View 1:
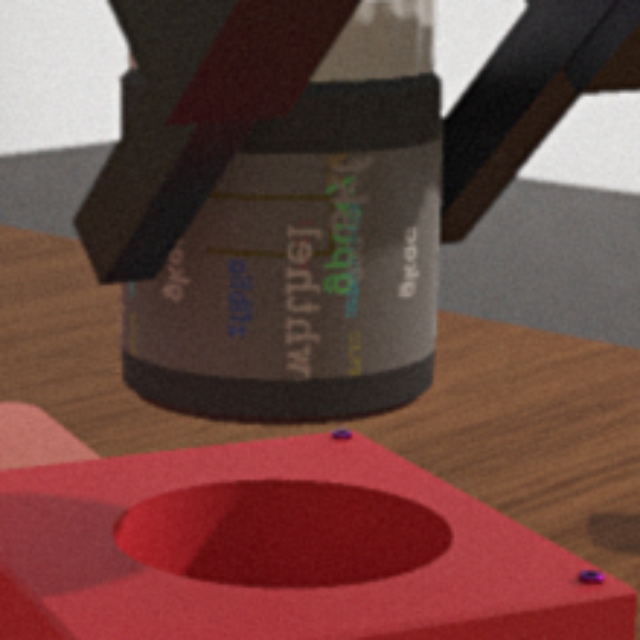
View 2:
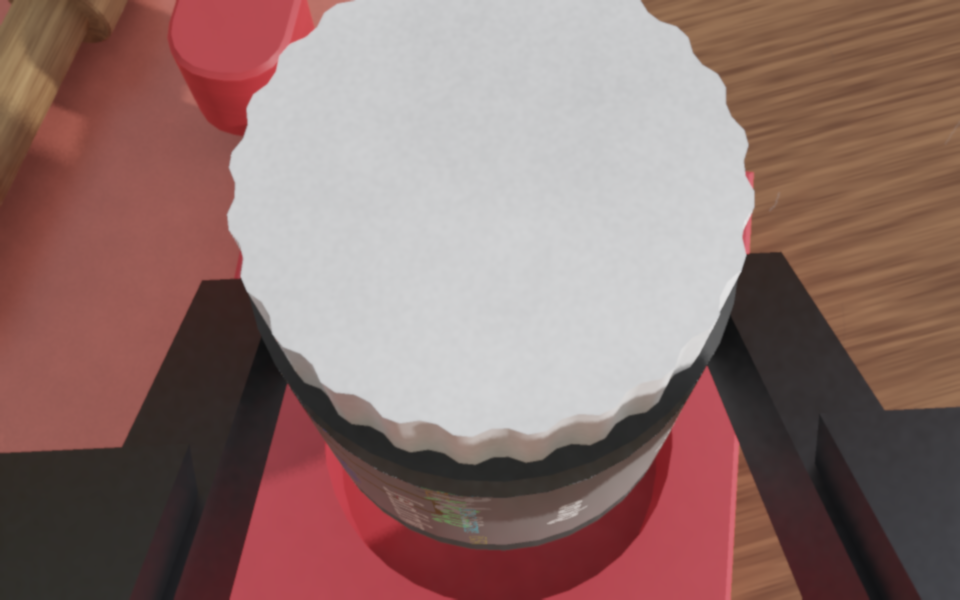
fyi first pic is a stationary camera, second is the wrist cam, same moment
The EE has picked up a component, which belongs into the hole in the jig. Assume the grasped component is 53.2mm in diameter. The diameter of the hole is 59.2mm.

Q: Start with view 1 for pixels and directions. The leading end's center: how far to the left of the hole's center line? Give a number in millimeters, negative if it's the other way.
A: 1.3
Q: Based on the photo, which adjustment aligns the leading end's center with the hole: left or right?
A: right
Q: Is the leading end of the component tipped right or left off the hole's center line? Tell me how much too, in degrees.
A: 0 deg
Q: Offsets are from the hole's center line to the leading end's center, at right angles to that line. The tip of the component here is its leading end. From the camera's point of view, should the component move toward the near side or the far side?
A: Toward the near side.
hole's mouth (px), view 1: (282, 529)
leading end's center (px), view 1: (277, 386)
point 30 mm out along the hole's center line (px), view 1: (285, 361)
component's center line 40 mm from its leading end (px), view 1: (280, 153)
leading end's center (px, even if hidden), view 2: (495, 373)
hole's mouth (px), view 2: (497, 425)
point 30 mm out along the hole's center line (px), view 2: (496, 377)
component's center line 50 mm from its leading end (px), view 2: (491, 245)
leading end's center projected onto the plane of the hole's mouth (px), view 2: (496, 414)
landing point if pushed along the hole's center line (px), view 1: (275, 526)
